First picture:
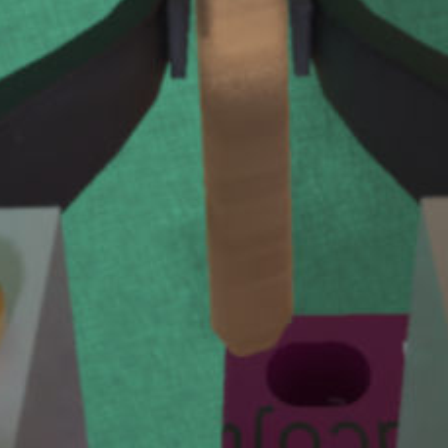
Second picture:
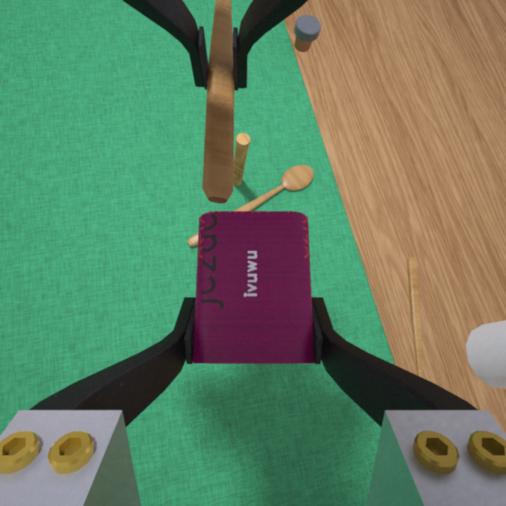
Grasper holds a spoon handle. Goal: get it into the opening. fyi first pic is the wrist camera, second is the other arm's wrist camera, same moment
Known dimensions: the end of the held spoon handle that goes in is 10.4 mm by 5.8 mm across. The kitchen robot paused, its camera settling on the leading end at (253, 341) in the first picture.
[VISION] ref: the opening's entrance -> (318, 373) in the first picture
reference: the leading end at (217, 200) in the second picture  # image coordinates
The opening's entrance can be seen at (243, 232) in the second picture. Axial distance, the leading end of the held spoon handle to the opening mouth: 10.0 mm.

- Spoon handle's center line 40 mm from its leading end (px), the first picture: (243, 60)
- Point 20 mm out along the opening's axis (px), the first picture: (320, 264)
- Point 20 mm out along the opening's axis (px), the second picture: (243, 176)
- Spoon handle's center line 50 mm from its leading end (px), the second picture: (220, 86)
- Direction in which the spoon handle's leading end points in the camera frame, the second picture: [0.01, 0.92, -0.39]
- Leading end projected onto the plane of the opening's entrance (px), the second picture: (216, 229)
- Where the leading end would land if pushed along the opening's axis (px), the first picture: (254, 394)
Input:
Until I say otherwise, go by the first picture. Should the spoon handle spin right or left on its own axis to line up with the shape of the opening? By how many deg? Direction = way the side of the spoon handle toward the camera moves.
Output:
Left, 20°
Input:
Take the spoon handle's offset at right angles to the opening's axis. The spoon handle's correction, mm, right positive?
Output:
8 mm
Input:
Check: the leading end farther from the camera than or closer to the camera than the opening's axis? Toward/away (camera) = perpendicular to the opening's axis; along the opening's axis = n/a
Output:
Closer
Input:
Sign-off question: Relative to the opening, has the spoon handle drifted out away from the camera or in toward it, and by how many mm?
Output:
In toward the camera, 3 mm
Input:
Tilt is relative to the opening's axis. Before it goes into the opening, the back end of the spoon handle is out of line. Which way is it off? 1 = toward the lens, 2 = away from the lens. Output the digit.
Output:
2
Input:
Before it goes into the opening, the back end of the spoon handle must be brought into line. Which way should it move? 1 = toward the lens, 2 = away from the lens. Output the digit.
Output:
1
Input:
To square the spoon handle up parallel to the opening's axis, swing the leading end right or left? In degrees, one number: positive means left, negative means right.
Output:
1
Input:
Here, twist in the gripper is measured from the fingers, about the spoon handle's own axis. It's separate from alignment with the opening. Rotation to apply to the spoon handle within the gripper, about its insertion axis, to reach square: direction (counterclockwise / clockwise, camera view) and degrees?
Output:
clockwise, 18°
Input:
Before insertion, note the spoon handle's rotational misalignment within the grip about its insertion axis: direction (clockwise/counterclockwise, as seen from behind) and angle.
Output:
Counterclockwise, 18°
